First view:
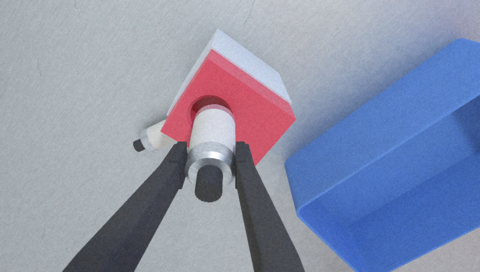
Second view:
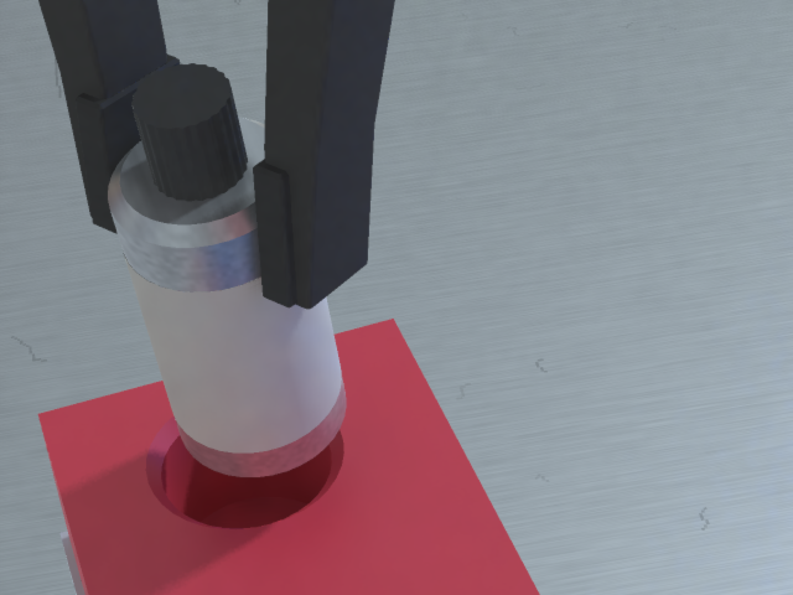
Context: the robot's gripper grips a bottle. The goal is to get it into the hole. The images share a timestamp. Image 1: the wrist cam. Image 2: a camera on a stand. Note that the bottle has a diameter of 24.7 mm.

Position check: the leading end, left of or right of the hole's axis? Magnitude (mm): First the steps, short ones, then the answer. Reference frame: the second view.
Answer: Leading end at (264, 419), hole at (245, 455)
Gap along the axis ≈ 8.5 mm
Pushed straight in, it lands at (270, 459)
Its miss has a component of 24.5 px right
Scale that way ≈ 6.72 px/mm
Offset = 24.5 / 6.72 = 3.6 mm
So: 3.6 mm right

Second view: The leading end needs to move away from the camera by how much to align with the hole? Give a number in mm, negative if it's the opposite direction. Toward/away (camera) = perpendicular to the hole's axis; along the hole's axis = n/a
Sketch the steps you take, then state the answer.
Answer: The second view: leading end at (264, 419), hole at (245, 455)
The first view: leading end at (214, 120), hole at (209, 116)
Let g be the gap along the axis, d the offset away from the second view's camera, and s the offset to the right in the second view
s ≈ 3.7 mm
In the second view it looks 4.8 mm out along the axis: 0.71 g + 0.7 d - 0.01 s = 4.8
In the first view it looks 1.6 mm out along the axis: 0.42 g - 0.49 d - 0.77 s = 1.6
Solving: g = 8.5 mm, d = -1.8 mm
So: 1.8

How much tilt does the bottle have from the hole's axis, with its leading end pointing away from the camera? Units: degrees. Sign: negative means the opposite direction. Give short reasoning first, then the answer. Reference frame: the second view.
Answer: If it were straight, the bottle would be seen about 47° from end-on
It's seen about 42° from end-on
Its tail end leans 47 - 42 = 5° closer to the camera, so its leading end points farther from the camera
So: 5

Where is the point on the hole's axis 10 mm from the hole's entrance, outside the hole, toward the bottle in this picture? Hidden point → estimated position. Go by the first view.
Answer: (208, 123)

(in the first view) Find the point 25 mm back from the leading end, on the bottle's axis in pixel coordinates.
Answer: (212, 144)

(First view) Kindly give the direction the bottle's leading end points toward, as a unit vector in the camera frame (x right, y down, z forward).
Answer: [-0.02, -0.56, 0.83]

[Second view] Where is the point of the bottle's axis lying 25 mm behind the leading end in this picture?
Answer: (234, 301)

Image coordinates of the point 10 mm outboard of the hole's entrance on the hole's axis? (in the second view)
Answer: (237, 407)

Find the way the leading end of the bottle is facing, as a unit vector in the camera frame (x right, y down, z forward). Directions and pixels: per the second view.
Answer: [0.11, 0.69, 0.72]

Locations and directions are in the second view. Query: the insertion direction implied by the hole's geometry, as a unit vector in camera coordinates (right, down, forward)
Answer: [0.06, 0.76, 0.65]

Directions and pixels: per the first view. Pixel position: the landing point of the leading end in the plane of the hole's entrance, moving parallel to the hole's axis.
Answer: (215, 115)

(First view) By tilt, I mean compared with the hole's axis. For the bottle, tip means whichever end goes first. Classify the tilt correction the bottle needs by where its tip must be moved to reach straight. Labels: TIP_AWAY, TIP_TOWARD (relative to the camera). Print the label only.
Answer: TIP_AWAY
